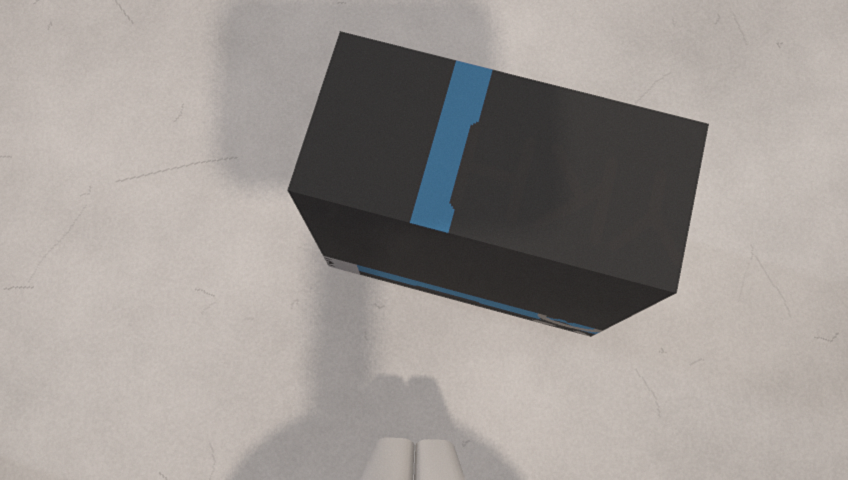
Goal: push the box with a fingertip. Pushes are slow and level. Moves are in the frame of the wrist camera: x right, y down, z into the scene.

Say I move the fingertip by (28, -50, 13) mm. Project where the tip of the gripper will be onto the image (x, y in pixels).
(546, 206)

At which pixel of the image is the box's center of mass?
(485, 207)

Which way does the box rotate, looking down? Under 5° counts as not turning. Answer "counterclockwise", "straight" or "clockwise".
counterclockwise
